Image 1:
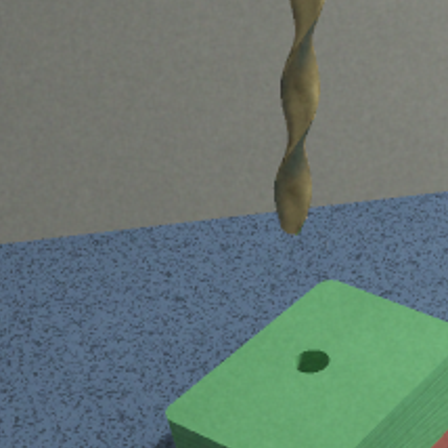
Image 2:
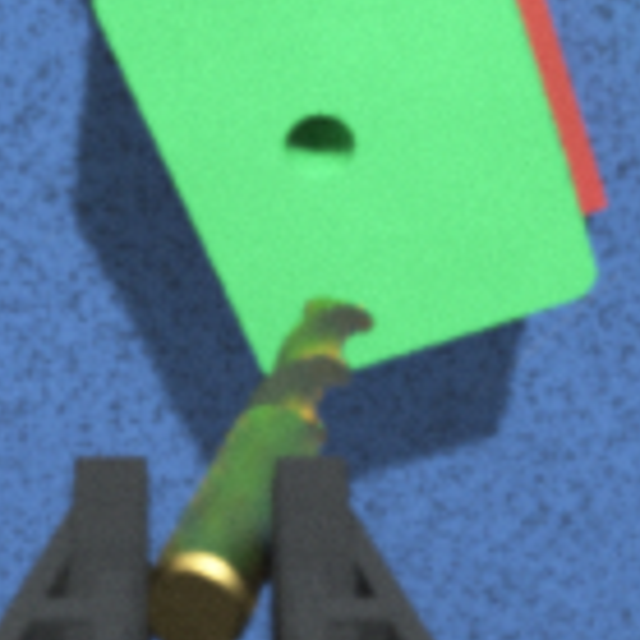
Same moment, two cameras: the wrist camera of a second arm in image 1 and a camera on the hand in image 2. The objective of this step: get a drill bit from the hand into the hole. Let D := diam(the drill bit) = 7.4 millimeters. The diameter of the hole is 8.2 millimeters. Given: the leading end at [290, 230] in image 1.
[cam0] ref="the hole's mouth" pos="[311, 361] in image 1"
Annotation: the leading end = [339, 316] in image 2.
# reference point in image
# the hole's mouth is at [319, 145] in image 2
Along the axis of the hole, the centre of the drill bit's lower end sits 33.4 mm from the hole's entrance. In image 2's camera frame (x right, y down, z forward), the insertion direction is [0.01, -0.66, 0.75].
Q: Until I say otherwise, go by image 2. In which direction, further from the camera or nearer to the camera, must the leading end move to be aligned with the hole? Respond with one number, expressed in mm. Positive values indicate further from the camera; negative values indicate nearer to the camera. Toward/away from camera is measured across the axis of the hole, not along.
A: -0.1
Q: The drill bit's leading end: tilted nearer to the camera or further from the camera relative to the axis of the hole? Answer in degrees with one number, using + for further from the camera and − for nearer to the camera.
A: +21
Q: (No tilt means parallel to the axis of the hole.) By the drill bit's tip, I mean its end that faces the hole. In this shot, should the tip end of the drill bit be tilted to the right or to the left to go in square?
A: It should be tilted to the left.
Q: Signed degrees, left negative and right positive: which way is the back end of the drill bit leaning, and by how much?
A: -8°
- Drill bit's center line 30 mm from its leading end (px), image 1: [301, 67]
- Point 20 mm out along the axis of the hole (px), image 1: [298, 285]
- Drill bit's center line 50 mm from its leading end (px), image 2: [260, 474]
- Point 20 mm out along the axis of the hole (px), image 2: [327, 242]
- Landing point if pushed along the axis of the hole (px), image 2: [325, 146]
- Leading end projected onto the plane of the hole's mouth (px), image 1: [312, 363]
